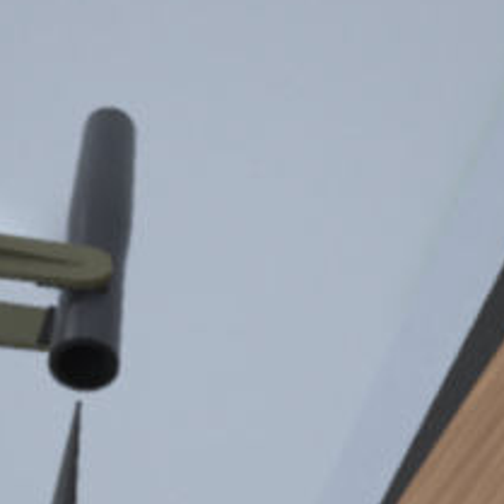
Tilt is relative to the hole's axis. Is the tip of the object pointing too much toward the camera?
Yes
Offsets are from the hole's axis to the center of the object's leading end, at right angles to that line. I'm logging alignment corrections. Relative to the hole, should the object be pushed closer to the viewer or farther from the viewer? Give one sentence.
It should be pushed closer to the viewer.
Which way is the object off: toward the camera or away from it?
Away from the camera, 5.8 mm.
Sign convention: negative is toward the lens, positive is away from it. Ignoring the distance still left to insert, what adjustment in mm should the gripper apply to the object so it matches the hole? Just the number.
-5.8
